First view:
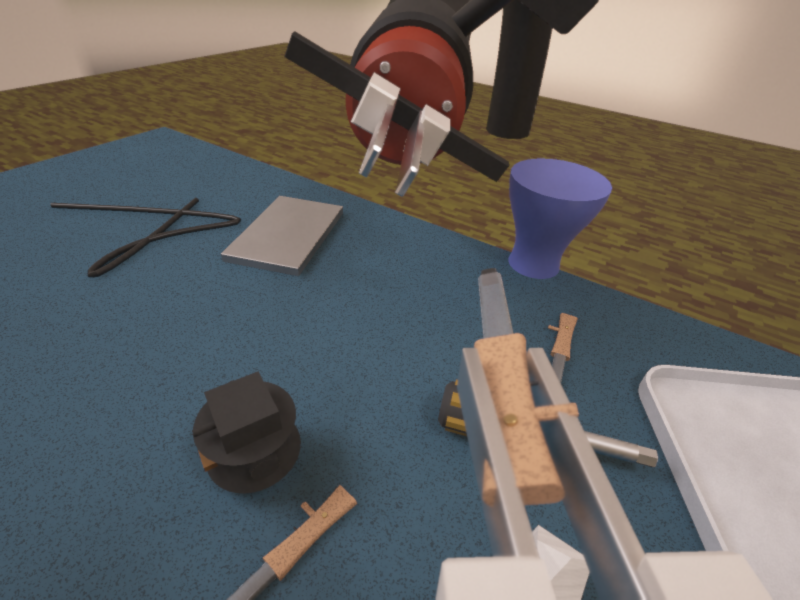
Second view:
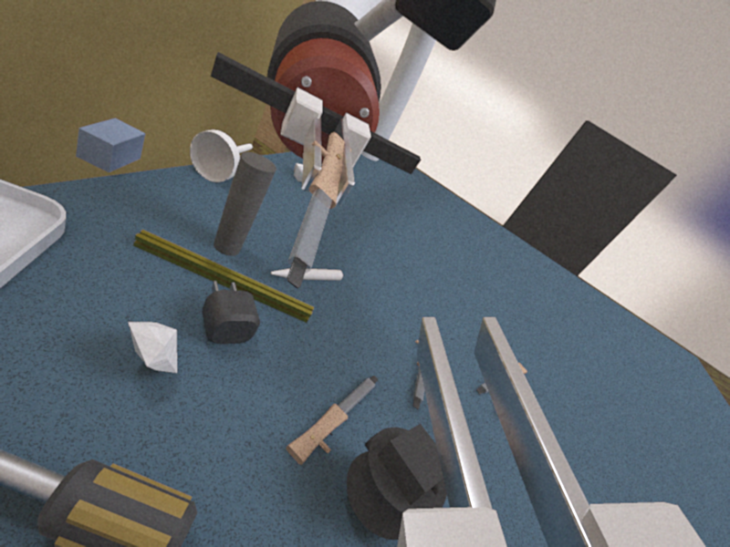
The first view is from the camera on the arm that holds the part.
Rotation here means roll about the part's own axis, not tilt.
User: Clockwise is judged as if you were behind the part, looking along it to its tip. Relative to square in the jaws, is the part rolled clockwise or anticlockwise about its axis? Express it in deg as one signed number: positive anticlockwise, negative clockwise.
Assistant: 17
